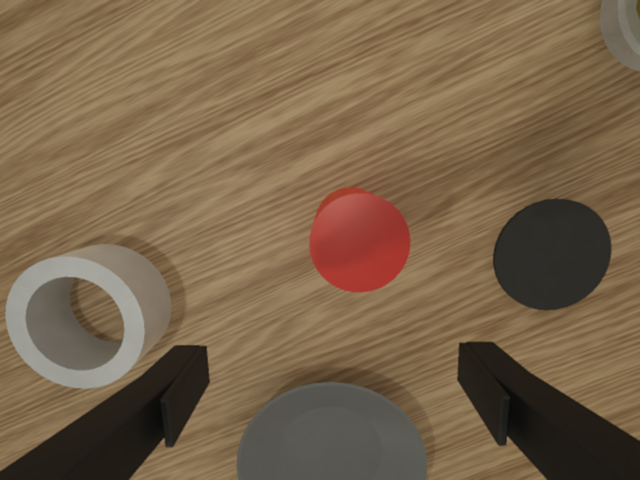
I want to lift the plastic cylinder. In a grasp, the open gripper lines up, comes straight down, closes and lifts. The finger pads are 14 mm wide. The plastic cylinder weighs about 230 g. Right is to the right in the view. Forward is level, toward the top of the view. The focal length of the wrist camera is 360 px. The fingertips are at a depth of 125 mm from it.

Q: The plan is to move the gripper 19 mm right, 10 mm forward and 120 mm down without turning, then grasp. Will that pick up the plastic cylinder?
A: Yes.

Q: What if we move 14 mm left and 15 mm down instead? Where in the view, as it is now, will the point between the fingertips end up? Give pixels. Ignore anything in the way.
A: (295, 342)

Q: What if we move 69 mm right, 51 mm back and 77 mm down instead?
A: (449, 377)

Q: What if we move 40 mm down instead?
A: (331, 317)

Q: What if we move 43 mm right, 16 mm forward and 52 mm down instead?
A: (421, 277)

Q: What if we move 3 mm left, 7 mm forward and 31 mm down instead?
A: (325, 310)

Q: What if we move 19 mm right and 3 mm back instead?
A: (385, 369)
